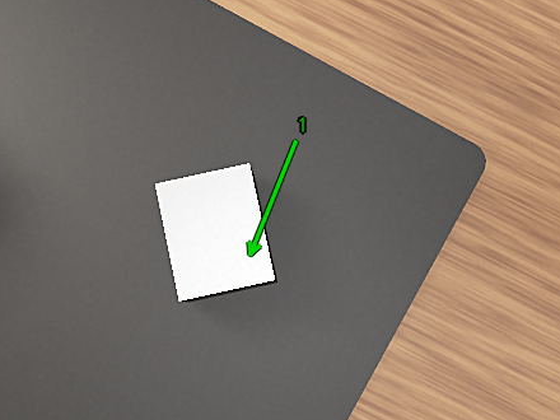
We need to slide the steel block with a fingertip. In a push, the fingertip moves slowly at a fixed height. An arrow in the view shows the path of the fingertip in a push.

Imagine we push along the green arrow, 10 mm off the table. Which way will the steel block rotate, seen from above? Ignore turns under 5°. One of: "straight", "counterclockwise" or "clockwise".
clockwise
